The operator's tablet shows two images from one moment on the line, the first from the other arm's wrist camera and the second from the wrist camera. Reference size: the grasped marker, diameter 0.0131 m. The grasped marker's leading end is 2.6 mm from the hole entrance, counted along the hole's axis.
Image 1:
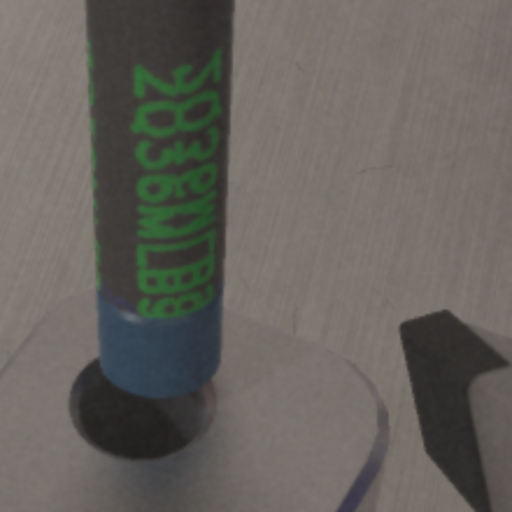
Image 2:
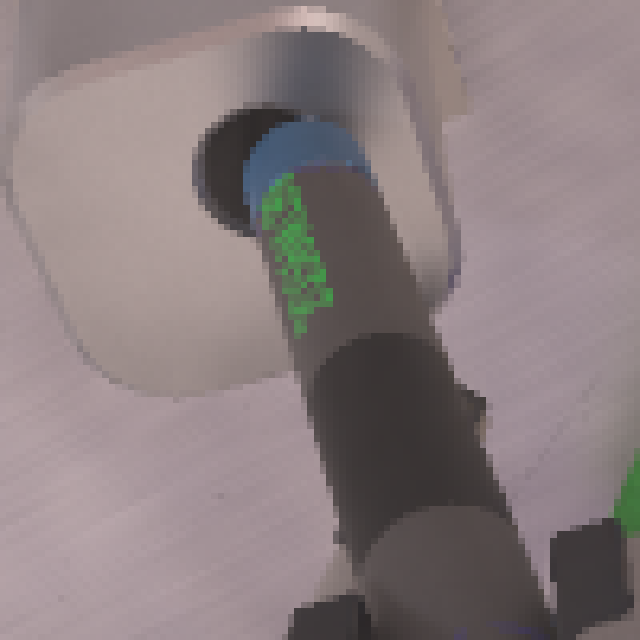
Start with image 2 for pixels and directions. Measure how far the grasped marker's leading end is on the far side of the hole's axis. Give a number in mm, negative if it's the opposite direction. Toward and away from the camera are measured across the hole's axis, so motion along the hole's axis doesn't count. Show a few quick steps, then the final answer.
Image 2: leading end at (305, 175), hole at (268, 173)
Image 1: leading end at (160, 362), hole at (142, 401)
Let g be the gap along the axis, d the offset away from image 2's camera, and s the offset to the right in image 2
s ≈ 3.8 mm
In image 2 it looks 0.4 mm out along the axis: 0.49 g + 0.87 d - 0.01 s = 0.4
In image 1 it looks 4.2 mm out along the axis: 0.6 g - 0.56 d + 0.57 s = 4.2
Solving: g = 2.5 mm, d = -0.9 mm
Final answer: -0.9
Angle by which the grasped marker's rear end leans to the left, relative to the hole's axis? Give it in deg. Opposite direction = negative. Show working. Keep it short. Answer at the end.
Leading end at (305, 175)
50 mm back along its center line: (385, 407)
If it were straight, that would be at (327, 462)
The difference has a component of 61.1 px to the right
At about 11.68 px/mm, that's 61.1 / 11.68 = 5.2 mm
Its rear end leans asin(5.2 / 50) = 6° that way, so its leading end points to the left
Final answer: -6
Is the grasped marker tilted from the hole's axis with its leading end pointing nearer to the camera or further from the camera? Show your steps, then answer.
If it were straight, the grasped marker would be seen about 29° from end-on
It's seen about 24° from end-on
Its rear end leans 29 - 24 = 5° nearer to the camera, so its leading end points further from the camera
Final answer: Further
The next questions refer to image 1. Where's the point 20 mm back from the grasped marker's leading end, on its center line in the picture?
(159, 213)
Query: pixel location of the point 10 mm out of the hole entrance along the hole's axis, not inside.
(141, 343)
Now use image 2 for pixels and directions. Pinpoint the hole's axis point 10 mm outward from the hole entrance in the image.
(271, 222)
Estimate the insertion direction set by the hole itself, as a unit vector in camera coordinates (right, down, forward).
[-0.11, -0.63, 0.77]
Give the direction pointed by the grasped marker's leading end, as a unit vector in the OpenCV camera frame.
[-0.21, -0.54, 0.81]
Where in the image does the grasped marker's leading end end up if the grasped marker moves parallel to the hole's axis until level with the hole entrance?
(304, 163)
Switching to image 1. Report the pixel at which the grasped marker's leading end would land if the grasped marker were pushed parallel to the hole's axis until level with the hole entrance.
(160, 376)
